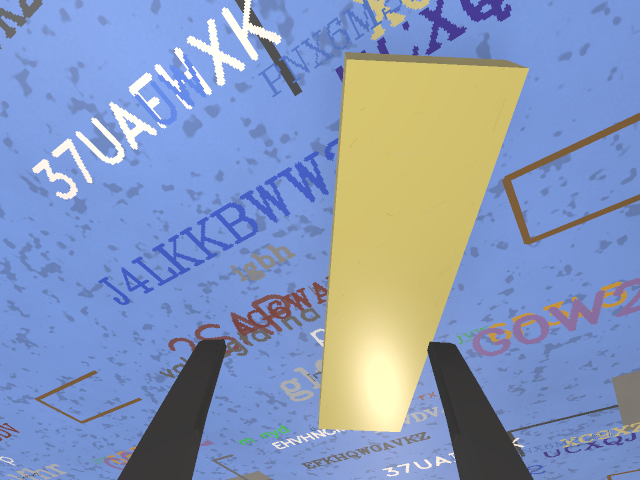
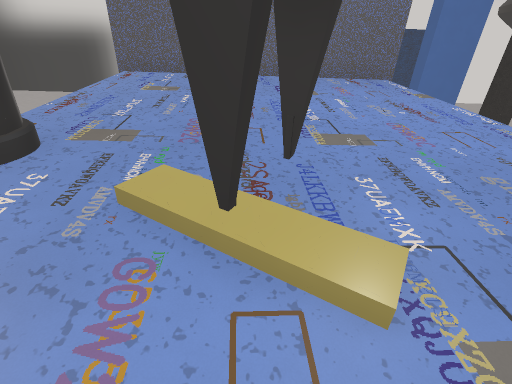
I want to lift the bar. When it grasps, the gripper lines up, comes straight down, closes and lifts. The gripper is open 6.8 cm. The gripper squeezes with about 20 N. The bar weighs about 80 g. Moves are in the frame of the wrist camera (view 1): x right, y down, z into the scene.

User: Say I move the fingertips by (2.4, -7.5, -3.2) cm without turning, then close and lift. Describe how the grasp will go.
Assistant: It's held firmly, and lifts cleanly.

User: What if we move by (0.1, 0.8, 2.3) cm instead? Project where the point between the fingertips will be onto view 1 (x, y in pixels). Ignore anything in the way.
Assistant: (326, 348)

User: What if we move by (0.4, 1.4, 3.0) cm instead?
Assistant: (333, 355)

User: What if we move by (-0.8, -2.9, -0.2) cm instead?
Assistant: (300, 257)

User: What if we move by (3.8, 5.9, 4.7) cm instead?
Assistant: (405, 438)

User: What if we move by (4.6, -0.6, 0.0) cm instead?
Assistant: (461, 325)
